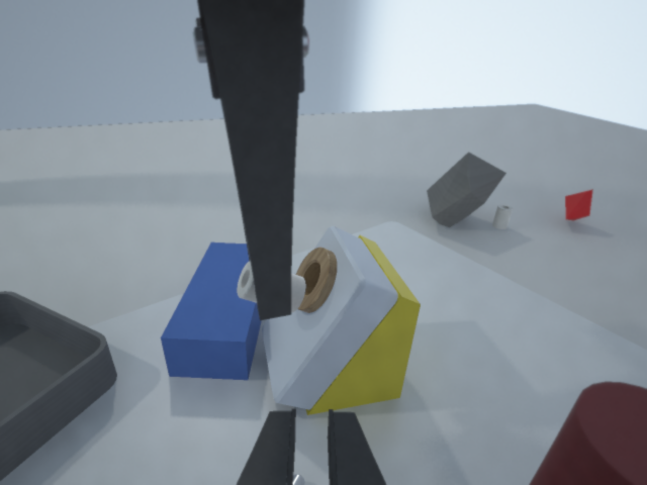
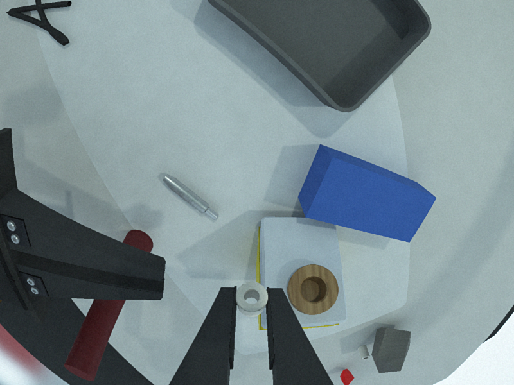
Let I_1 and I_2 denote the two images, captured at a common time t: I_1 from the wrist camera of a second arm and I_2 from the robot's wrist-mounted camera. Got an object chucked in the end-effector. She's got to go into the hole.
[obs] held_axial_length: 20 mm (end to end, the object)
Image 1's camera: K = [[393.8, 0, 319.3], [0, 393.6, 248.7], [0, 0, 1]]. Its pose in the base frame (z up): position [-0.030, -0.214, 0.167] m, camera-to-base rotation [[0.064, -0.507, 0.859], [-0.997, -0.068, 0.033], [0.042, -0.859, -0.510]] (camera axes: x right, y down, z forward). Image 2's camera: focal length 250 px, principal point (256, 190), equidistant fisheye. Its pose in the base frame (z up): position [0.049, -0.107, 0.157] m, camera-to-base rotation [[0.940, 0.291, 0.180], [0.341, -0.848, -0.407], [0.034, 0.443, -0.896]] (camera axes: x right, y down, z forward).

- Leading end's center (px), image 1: (295, 294)
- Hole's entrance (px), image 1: (309, 277)
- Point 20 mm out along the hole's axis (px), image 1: (272, 263)
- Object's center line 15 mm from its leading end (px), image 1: (258, 282)
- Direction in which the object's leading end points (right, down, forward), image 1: [0.83, 0.32, 0.46]
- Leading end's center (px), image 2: (251, 303)
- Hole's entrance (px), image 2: (314, 288)
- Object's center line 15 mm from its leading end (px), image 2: (251, 298)
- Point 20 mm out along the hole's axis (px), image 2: (324, 281)
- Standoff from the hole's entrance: 23 mm
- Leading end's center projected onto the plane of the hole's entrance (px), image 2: (249, 308)
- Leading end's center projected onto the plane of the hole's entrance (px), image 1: (346, 312)

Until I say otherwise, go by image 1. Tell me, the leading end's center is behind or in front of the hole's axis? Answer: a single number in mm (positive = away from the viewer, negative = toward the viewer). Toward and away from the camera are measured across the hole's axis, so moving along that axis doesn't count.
-40

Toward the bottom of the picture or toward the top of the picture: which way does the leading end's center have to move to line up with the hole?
Up

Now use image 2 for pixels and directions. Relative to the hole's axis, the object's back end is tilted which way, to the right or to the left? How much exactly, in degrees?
Left, 1°

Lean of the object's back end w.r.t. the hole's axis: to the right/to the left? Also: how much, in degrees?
Left, 1°
